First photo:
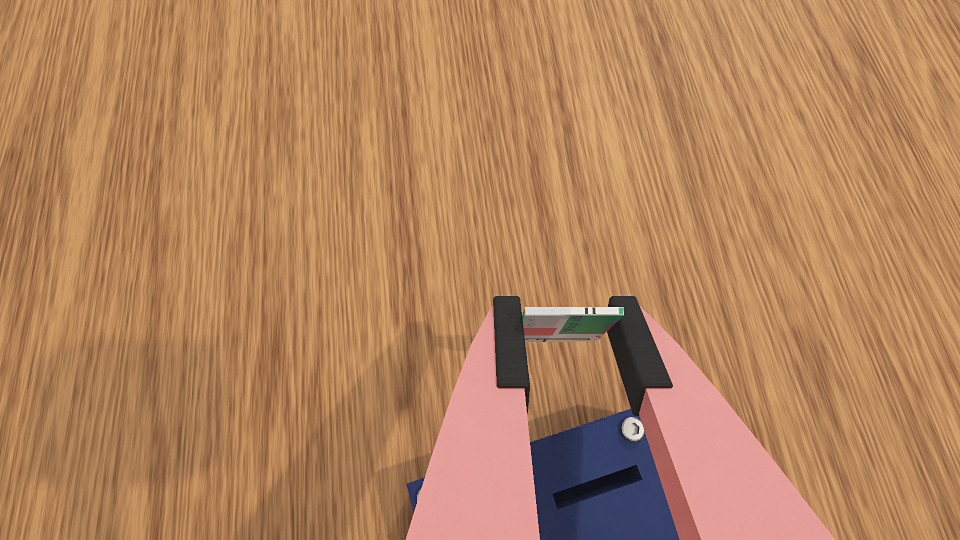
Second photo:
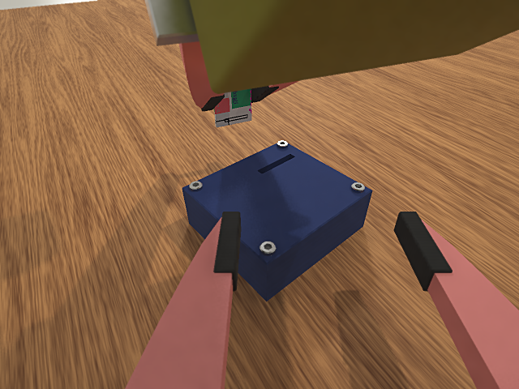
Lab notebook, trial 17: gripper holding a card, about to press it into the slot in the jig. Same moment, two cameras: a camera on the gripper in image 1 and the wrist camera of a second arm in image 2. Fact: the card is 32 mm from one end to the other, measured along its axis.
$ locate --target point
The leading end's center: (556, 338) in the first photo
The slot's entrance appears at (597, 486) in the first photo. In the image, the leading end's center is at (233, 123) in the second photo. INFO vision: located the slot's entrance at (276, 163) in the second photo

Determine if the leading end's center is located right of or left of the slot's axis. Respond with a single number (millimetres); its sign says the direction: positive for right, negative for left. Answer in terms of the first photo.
-10.7

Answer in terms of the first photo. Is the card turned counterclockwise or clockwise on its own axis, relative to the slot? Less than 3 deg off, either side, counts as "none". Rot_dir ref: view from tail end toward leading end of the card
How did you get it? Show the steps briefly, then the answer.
Across its leading end, its midline runs from (516, 338) to (595, 338)
Matched to the slot, that would run from (518, 350) to (593, 326)
So it's rolled about 17° clockwise
=> clockwise

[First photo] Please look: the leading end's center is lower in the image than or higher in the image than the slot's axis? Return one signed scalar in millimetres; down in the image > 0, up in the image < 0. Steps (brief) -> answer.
Leading end at (556, 338), slot at (597, 486)
Gap along the axis ≈ 7.9 mm
Pushed straight in, it lands at (552, 343)
Its miss has a component of 142.9 px up in the image
Scale that way ≈ 3.44 px/mm
Offset = 142.9 / 3.44 = 41.5 mm
=> -41.5
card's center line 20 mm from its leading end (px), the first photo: (566, 322)
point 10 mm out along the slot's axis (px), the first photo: (605, 489)
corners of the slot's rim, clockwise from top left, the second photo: (257, 170), (290, 153), (295, 156), (262, 174)
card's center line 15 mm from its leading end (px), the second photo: (232, 101)
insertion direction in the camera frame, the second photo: [0.01, 0.77, 0.63]
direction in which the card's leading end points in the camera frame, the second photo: [0.00, 0.77, 0.64]
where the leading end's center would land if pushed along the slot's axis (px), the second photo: (234, 134)
